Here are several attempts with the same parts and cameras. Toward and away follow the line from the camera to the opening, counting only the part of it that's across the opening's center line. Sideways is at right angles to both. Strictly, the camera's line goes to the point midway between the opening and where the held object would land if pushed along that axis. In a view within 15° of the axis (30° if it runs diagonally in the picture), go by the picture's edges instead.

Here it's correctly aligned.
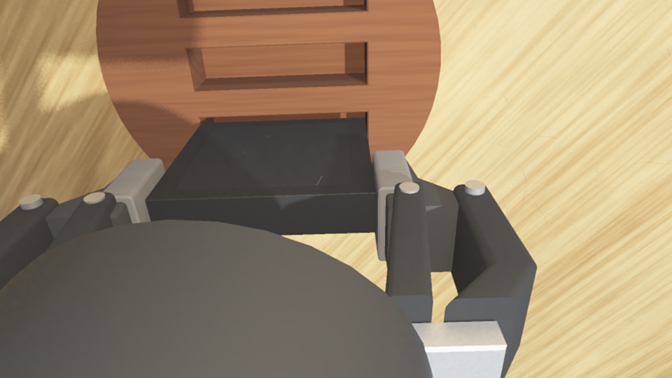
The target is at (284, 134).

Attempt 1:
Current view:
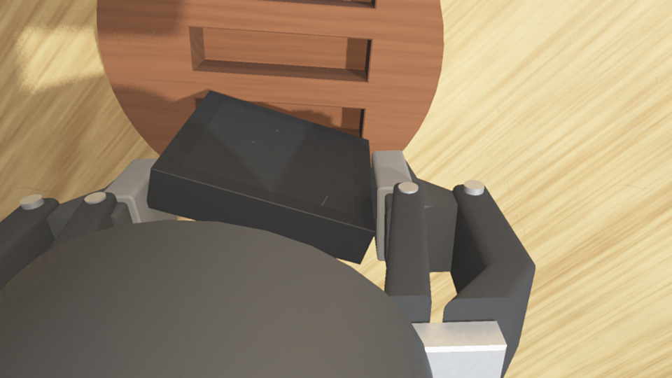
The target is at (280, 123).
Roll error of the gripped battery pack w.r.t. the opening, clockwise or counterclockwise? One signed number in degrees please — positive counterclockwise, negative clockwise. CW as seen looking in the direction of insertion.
-15
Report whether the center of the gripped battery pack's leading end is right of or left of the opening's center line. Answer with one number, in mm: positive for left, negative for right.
-3.2
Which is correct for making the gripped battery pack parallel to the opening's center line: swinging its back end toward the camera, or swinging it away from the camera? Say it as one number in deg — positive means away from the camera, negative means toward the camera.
-4
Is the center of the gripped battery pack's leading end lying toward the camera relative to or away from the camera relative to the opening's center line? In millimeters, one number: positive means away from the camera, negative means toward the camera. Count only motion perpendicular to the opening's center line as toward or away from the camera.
0.8
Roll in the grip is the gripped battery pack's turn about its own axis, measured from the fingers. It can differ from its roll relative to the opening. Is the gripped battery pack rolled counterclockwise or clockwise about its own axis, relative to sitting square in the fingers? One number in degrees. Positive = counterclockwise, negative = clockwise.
-20
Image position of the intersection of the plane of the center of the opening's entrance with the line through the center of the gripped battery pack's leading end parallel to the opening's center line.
(288, 127)

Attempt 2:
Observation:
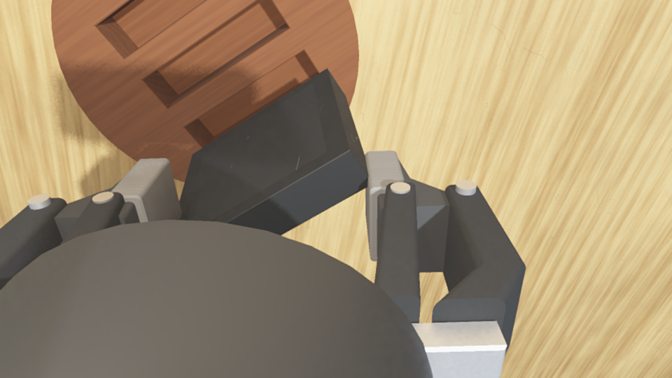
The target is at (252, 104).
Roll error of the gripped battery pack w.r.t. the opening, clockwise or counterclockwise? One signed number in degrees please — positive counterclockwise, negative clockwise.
0
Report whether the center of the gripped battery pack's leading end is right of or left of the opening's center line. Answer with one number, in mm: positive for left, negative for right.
-7.5
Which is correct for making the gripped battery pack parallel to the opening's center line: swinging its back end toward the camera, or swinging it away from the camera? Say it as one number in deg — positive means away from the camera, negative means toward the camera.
-2
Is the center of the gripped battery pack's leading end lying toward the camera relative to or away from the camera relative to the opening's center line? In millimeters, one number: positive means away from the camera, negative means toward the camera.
-5.5
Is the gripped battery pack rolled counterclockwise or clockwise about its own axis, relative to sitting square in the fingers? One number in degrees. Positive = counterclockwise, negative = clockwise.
29
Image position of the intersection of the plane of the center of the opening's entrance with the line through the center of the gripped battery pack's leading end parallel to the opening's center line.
(273, 98)

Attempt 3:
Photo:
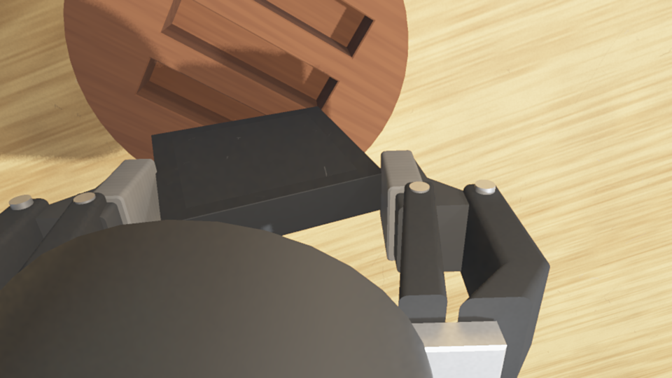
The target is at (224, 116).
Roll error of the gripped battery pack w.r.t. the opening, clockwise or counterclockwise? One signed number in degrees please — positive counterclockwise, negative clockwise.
32
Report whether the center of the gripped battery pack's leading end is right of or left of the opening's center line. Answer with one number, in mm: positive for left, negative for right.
-7.6
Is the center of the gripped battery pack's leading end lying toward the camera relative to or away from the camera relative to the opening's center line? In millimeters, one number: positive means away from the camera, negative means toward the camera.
1.4
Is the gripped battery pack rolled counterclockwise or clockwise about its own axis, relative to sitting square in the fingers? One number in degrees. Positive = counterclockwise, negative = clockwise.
-1
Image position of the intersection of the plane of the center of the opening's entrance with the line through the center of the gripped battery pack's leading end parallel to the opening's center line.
(243, 125)
